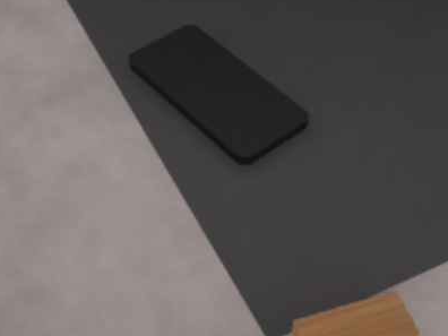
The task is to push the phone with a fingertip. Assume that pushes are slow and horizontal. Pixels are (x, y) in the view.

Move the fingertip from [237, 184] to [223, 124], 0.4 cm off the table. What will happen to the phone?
It slides, and turns counterclockwise by about 20° (seen from above).
